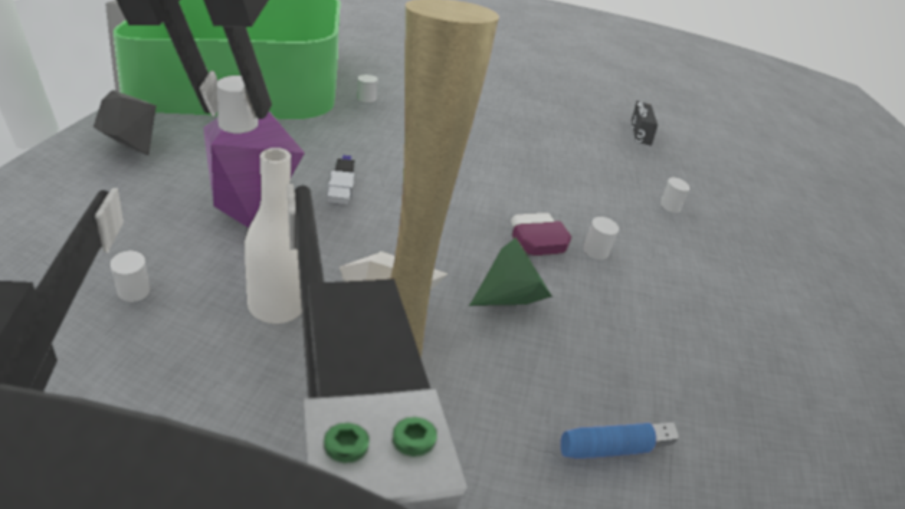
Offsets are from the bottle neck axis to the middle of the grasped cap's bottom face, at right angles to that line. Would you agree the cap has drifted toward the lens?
No
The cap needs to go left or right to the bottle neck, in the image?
Right
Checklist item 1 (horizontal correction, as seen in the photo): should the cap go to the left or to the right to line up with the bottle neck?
Right
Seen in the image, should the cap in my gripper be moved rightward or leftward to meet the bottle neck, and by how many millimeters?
Rightward, 14.6 mm
